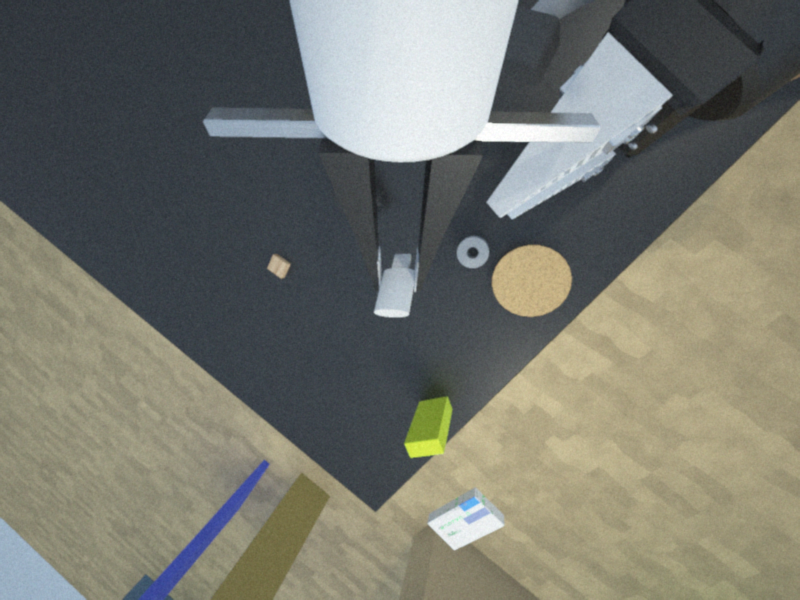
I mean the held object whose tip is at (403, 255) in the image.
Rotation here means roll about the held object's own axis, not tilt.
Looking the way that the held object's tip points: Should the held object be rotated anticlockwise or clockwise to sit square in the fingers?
clockwise

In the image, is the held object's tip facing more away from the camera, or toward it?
away

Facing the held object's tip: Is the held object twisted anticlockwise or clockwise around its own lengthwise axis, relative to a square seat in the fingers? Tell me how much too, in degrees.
clockwise, 16 degrees

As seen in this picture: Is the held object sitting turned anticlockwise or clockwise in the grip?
anticlockwise
